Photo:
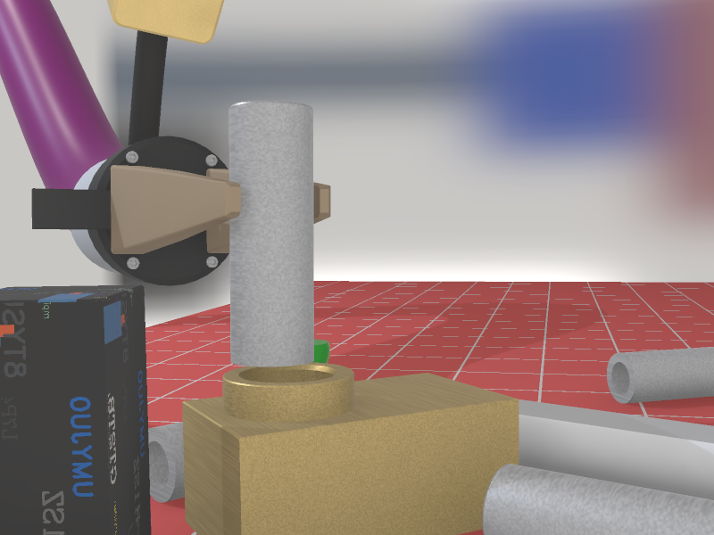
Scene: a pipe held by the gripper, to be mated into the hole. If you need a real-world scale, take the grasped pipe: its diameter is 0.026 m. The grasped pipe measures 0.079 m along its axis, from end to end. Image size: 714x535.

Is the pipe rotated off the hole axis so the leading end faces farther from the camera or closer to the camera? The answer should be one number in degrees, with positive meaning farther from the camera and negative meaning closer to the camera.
-1
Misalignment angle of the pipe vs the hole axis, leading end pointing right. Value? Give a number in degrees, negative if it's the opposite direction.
-1
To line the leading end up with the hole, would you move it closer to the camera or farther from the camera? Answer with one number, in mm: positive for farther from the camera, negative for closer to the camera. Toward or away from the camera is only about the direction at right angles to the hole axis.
-1.6
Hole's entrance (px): (288, 373)
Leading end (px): (272, 360)
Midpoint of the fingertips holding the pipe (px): (281, 200)
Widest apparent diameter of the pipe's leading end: 83 px
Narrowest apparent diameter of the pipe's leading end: 12 px
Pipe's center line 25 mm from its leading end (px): (272, 280)
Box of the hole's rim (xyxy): [243, 365, 333, 381]
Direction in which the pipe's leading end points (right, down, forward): [0.00, 1.00, 0.03]
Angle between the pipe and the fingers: 90 degrees
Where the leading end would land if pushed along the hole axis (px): (272, 372)
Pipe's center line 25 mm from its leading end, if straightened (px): (271, 280)
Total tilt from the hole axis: 2 degrees
